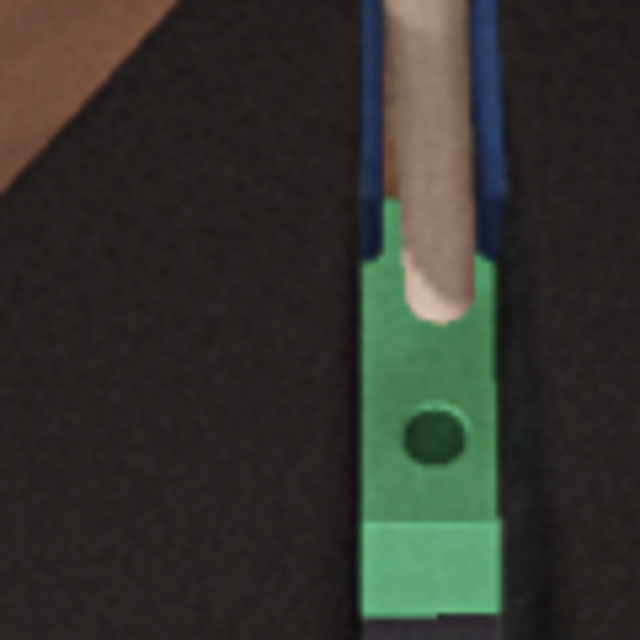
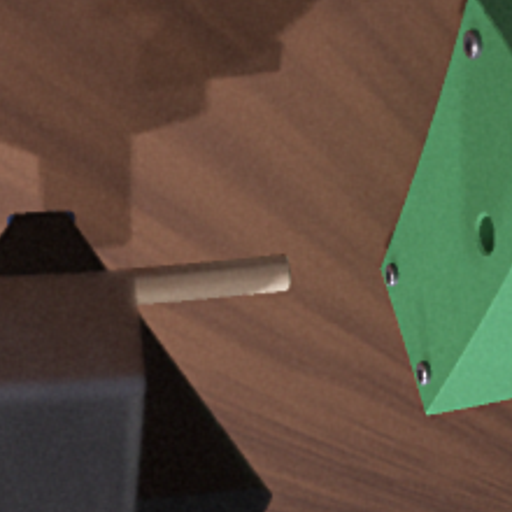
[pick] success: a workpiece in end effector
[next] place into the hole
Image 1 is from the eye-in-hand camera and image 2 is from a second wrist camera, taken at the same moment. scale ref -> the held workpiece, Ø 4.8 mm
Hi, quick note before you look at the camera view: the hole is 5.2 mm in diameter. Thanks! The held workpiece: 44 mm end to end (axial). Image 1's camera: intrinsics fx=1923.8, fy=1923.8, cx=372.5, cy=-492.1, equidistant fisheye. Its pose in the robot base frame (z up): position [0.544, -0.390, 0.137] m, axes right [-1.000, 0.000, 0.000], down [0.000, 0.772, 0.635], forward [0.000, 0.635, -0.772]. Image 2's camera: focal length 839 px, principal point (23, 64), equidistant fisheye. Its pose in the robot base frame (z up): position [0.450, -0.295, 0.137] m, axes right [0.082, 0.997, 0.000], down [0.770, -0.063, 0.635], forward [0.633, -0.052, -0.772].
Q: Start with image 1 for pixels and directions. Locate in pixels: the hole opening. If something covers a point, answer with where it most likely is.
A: (435, 434)

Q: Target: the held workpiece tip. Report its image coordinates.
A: (440, 294)

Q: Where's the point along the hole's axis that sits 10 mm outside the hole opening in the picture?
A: (439, 386)

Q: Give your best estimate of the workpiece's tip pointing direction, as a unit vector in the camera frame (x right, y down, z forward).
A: [0.05, 0.79, 0.61]

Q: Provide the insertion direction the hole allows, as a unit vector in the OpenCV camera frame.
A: [0.00, 0.77, 0.64]

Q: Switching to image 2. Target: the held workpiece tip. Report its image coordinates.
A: (287, 271)

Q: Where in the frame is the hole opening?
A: (484, 234)

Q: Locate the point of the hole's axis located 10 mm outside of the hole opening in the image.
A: (422, 243)

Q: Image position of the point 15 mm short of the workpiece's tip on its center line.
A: (174, 283)

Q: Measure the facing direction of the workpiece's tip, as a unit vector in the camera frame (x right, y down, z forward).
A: [0.99, -0.09, -0.11]

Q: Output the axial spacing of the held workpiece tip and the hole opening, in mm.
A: 30

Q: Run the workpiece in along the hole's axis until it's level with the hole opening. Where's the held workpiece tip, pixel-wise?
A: (488, 246)

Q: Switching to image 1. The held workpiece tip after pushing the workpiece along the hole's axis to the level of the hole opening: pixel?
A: (430, 453)

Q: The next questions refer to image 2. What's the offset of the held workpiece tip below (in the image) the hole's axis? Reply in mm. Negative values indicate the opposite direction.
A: 2

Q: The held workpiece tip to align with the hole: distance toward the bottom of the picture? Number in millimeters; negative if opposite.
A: -2

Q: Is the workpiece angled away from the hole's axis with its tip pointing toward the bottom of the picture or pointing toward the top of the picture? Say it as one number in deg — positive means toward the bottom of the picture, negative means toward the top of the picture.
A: 0

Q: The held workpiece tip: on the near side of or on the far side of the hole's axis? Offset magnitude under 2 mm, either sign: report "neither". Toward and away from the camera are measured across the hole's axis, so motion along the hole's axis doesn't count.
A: neither

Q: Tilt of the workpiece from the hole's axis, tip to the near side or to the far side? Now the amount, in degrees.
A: 3° to the near side

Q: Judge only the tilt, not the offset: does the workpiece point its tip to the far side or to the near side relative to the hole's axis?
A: Near side
